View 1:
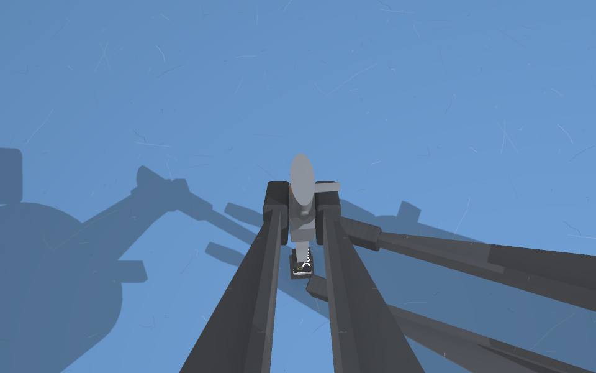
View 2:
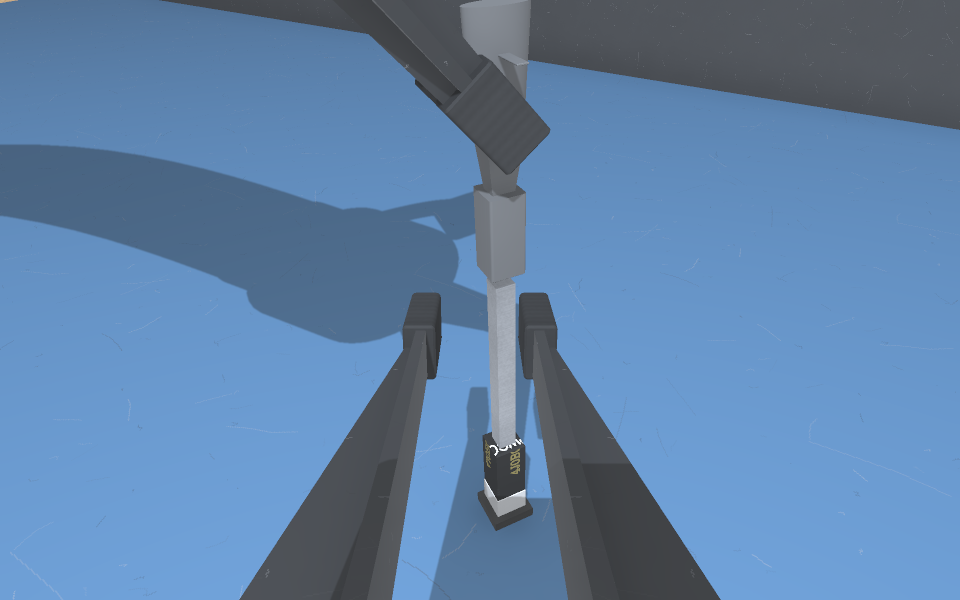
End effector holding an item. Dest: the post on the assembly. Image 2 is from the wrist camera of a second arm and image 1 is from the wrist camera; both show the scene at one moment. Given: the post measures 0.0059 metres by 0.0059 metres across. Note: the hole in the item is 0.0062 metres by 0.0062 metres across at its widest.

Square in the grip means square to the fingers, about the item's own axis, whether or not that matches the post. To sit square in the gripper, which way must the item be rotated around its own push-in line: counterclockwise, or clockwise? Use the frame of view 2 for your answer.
It must be rotated clockwise, by 5 degrees.

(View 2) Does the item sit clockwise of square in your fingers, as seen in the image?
No
